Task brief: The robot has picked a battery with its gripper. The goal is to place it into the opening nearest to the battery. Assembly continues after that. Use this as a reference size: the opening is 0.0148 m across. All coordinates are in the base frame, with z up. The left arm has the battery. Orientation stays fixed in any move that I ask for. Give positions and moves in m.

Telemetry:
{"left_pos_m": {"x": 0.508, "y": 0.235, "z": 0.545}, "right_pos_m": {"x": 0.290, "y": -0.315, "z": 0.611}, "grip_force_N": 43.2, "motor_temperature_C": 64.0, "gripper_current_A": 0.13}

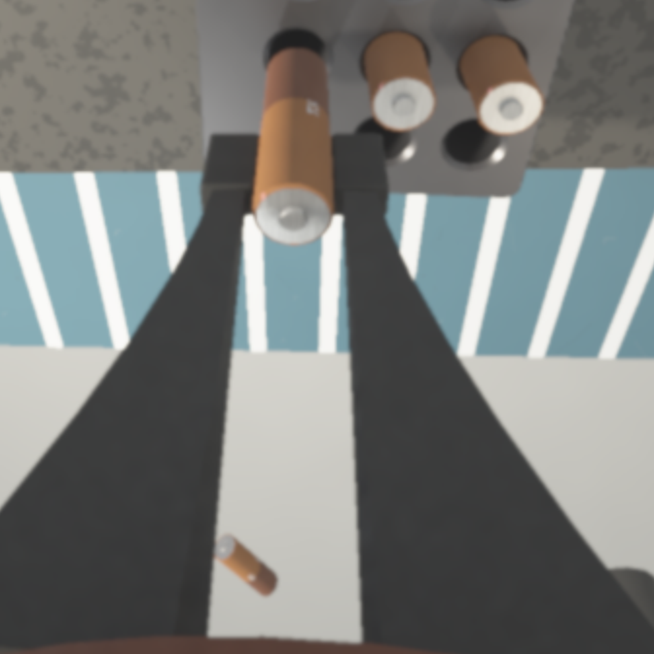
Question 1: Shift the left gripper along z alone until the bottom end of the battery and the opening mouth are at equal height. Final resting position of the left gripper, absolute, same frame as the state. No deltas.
{"x": 0.508, "y": 0.235, "z": 0.537}
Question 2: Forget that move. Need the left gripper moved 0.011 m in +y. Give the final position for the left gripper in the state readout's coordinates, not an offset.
{"x": 0.508, "y": 0.246, "z": 0.545}
